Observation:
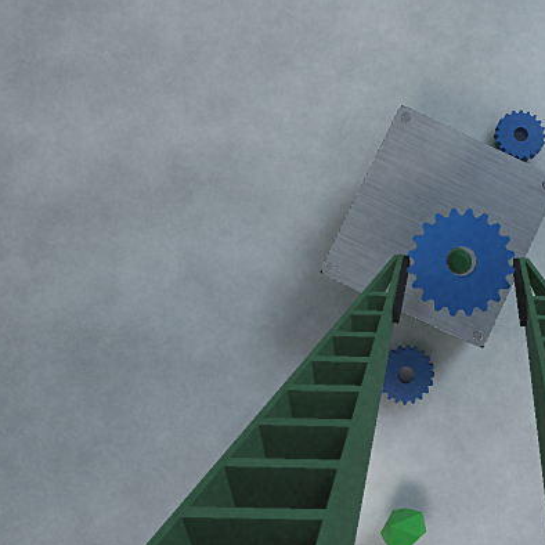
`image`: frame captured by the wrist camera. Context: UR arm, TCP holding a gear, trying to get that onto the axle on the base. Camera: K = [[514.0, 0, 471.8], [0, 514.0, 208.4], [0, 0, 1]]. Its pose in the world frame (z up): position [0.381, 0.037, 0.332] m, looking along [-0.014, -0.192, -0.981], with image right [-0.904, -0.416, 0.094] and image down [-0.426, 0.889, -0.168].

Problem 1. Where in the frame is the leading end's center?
(461, 260)

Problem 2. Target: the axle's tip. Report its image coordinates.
(459, 262)

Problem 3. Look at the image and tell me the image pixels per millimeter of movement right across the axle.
2.6

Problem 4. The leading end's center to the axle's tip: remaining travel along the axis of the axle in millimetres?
Hard to tell when looking along the axis: about 25 to 46 mm. A look from the side would help.

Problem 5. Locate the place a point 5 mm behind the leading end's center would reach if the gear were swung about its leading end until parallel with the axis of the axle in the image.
(461, 261)

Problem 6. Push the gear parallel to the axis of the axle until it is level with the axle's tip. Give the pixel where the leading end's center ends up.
(459, 257)

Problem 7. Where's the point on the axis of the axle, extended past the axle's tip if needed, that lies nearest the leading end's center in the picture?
(461, 266)

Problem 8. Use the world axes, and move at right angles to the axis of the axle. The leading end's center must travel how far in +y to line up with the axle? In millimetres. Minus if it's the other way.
1.6

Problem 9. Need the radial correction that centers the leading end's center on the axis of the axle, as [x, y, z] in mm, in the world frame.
[-0.8, 1.6, -0.2]

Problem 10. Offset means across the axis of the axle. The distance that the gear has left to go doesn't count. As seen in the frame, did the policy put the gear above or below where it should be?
Above

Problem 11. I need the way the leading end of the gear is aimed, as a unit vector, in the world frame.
[-0.02, -0.13, -0.99]

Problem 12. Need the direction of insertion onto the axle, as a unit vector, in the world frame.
[0.00, -0.12, -0.99]

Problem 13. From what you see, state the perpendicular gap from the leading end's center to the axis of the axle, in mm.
1.8
